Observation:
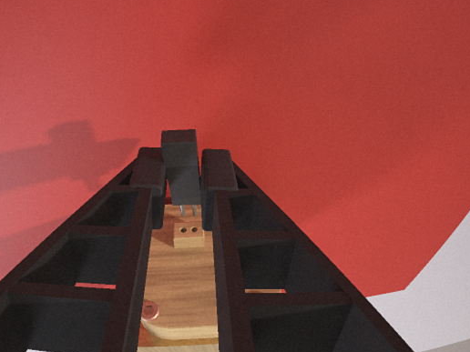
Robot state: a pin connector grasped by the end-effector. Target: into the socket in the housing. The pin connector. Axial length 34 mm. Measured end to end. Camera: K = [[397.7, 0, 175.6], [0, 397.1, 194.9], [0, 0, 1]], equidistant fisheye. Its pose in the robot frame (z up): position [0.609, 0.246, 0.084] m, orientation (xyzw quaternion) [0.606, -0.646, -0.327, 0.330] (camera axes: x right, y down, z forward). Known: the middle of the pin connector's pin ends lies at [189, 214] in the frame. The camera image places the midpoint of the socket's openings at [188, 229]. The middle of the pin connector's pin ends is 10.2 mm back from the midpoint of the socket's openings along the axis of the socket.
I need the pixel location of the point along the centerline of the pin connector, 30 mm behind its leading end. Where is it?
[180, 148]

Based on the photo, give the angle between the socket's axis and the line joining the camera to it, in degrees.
30 degrees

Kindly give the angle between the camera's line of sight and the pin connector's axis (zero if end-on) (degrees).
32 degrees

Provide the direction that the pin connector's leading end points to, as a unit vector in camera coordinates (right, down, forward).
[0.10, 0.56, 0.82]

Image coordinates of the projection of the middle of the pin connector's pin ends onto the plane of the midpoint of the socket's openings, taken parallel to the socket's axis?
[190, 231]

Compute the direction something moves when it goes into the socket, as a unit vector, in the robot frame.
[-1.00, 0.00, 0.00]

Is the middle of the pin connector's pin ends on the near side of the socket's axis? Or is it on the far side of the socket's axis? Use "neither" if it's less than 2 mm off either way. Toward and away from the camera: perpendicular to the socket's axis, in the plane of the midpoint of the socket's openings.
neither

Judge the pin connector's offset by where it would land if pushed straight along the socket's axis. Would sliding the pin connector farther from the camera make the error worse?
No

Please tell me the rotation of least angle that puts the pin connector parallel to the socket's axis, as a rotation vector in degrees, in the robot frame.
[0, 0, -3]

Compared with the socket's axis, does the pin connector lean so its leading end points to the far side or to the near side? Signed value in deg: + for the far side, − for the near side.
0

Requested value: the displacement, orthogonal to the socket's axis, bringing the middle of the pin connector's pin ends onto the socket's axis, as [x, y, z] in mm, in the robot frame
[0.0, 0.4, -0.7]

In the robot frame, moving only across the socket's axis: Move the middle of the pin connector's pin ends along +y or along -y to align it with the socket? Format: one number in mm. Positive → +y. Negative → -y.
0.4

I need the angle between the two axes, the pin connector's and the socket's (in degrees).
3 degrees
